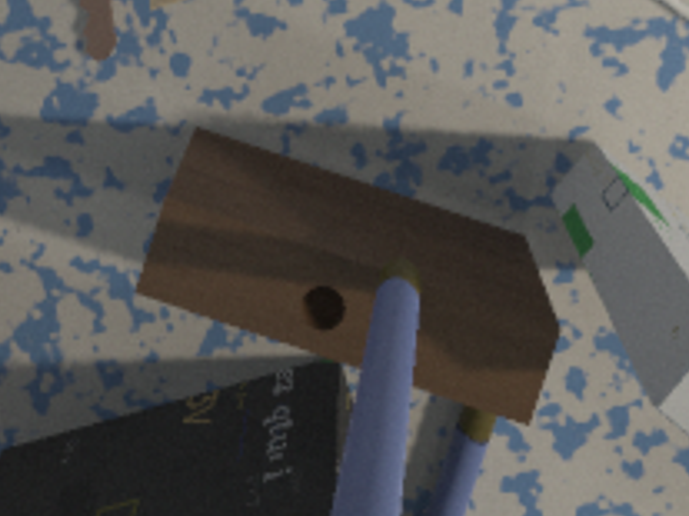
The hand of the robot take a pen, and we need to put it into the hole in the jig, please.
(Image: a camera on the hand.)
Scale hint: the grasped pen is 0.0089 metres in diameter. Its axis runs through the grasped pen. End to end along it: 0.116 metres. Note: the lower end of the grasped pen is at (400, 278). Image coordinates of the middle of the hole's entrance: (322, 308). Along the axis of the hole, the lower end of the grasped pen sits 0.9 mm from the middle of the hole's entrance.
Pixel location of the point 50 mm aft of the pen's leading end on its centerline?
(381, 408)
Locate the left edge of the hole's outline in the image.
(300, 308)
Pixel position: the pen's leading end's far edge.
(400, 295)
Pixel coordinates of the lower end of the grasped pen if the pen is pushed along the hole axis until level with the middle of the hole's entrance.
(400, 275)
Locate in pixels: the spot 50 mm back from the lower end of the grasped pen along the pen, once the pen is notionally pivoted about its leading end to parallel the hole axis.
(420, 465)
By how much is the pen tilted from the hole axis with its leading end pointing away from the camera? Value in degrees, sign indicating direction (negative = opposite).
10
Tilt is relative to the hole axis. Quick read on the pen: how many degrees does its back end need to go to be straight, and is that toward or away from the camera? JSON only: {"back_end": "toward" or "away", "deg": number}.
{"back_end": "away", "deg": 10}
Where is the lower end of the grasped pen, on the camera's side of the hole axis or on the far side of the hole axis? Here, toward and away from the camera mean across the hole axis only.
Camera's side
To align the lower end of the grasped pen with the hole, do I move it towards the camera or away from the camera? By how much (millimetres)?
Away, 7.0 mm
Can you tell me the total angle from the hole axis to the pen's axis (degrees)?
12°
